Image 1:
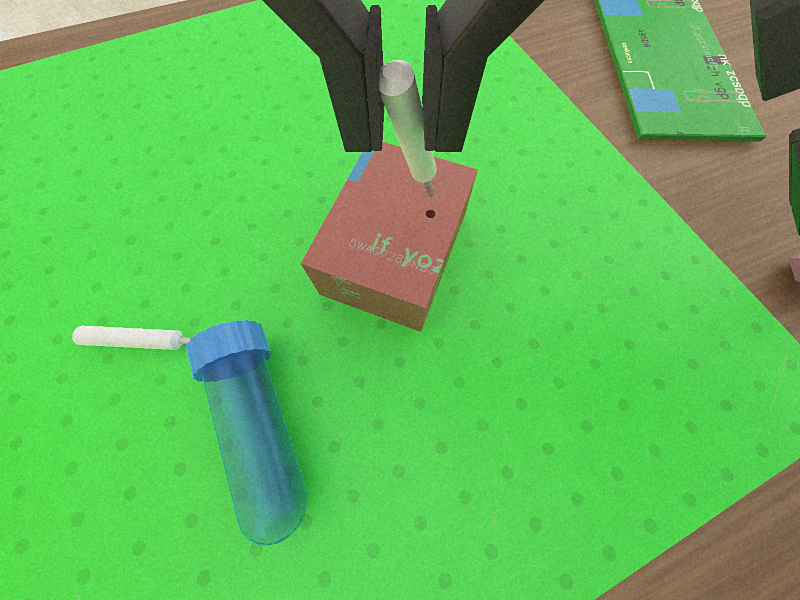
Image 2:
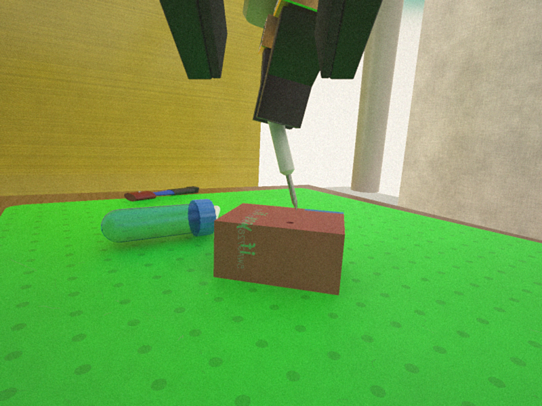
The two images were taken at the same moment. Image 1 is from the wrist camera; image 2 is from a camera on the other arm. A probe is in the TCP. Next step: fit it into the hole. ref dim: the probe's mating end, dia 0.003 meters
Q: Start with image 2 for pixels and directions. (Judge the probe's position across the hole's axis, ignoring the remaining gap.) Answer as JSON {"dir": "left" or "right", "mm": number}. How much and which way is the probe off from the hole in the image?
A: {"dir": "right", "mm": 3.0}
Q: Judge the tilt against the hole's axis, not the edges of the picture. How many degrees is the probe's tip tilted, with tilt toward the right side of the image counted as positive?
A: 17°
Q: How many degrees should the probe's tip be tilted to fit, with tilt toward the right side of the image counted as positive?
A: -17°
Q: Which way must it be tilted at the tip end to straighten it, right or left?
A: left
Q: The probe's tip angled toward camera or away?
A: toward
